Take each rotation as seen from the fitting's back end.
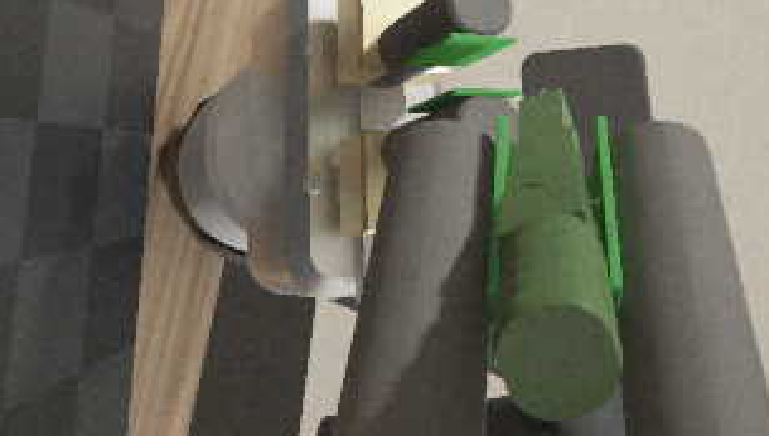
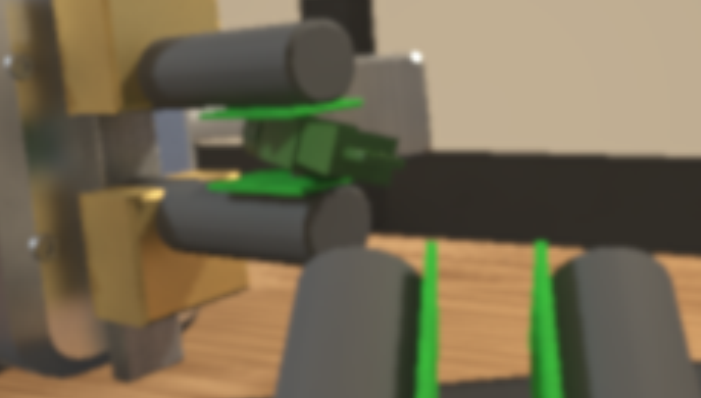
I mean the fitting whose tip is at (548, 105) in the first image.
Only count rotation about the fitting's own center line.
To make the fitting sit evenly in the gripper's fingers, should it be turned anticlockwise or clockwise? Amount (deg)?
Clockwise, 19°
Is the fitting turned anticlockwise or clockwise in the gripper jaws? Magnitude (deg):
Anticlockwise, 19°
